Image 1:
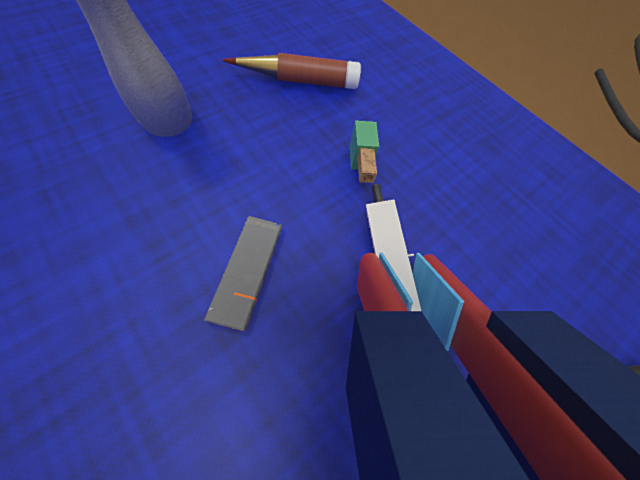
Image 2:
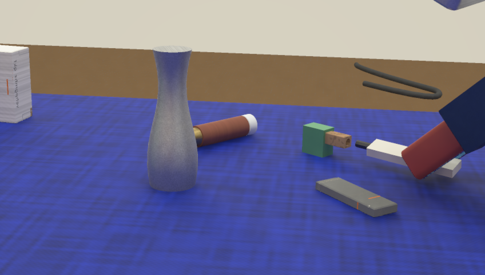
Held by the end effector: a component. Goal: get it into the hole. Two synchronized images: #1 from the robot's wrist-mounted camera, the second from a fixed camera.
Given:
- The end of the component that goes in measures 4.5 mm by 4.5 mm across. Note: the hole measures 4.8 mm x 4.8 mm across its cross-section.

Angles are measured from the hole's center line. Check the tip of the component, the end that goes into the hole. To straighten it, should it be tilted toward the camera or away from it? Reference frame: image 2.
Away from it

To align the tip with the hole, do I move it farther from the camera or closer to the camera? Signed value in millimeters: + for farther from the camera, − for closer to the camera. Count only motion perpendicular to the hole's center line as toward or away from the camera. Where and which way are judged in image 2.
-3.8

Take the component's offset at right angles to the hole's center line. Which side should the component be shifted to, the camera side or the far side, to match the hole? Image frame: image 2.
The camera side, 3.8 mm.

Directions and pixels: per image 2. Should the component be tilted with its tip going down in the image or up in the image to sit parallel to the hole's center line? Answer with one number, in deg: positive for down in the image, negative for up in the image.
0
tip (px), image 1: [375, 186]
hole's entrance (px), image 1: [368, 177]
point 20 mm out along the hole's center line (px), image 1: [371, 211]
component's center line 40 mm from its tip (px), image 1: [391, 259]
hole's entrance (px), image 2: [348, 142]
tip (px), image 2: [356, 143]
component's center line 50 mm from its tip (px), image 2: [426, 161]
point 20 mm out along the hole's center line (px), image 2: [373, 148]
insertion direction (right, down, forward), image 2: [-0.73, -0.21, 0.65]
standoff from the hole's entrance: 4.5 mm
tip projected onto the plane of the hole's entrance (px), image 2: [351, 142]
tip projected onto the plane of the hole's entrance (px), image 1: [374, 179]

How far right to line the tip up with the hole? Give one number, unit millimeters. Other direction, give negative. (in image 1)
-3.4
